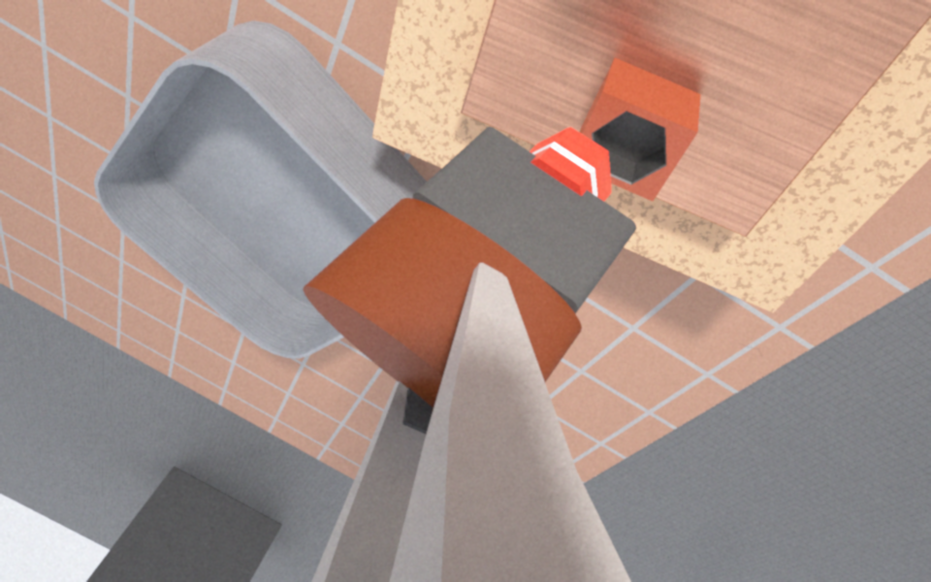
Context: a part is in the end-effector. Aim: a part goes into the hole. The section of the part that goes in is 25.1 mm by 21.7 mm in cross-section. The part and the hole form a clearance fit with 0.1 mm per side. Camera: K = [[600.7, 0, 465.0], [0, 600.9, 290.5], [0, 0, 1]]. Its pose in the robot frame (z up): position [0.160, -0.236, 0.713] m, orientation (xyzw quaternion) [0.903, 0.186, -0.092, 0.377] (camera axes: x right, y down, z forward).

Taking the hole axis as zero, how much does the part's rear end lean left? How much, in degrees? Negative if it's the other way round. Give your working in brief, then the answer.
Leading end at x=576, y=165
50 mm back along its center line: x=476, y=277
If it were straight, that would be at x=536, y=277
The difference has a component of 60.7 px left
At about 4.32 px/mm, that's 60.7 / 4.32 = 14.1 mm
Its rear end leans asin(14.1 / 50) = 16° that way, so its leading end points right
=> 16

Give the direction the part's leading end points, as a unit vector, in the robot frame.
[0.25, 0.20, -0.95]

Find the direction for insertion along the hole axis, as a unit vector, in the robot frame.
[0.00, 0.00, -1.00]

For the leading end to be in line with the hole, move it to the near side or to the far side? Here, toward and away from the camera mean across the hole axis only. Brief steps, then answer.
Leading end at x=576, y=165, hole at x=629, y=149
Gap along the axis ≈ 31.3 mm
Pushed straight in, it lands at x=593, y=116
Its miss has a component of 24.0 px to the near side
Scale that way ≈ 2.91 px/mm
Offset = 24.0 / 2.91 = 8.2 mm
=> Far side

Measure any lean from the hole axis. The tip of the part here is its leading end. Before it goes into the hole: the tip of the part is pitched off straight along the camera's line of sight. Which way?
Toward the lens

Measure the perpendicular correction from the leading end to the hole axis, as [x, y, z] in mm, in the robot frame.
[15.0, -5.6, 0.0]

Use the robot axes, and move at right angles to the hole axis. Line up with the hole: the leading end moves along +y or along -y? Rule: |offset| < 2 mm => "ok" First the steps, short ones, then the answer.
Move right ≈ 13.7 mm, along [0.98, 0.18, 0.00]
Move to the far side ≈ 8.2 mm, along [0.18, -0.98, 0.00]
y: 13.7 × 0.18 + 8.2 × -0.98 = -5.6 mm
=> -y

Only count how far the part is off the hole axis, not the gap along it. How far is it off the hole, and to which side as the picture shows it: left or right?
13.7 mm to the left

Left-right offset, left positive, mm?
13.7 mm
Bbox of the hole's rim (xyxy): [593, 114, 665, 181]
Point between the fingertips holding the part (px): x=454, y=314
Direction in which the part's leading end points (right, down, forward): [0.57, -0.64, 0.51]
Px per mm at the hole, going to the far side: 2.8
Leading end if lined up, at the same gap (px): x=616, y=201
